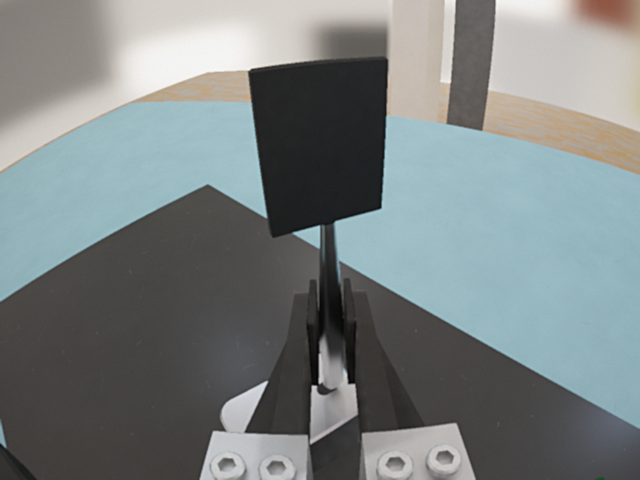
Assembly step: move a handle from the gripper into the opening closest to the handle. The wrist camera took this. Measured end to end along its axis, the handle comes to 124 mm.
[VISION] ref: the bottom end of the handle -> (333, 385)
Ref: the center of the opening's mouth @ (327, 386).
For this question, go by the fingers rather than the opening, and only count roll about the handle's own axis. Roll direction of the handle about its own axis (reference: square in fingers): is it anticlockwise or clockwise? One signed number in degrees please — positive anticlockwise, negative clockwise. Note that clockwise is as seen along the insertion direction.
22
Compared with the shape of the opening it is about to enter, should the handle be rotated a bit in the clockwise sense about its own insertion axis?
No
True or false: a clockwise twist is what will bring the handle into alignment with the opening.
False
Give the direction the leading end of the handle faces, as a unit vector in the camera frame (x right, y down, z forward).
[0.03, 0.79, 0.61]
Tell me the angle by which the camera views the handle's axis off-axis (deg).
28 deg
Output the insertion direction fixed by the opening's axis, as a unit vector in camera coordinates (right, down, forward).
[0.04, 0.79, 0.61]
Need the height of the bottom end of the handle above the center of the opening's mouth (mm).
2.2 mm
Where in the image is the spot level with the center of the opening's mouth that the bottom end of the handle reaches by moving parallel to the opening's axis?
(333, 387)
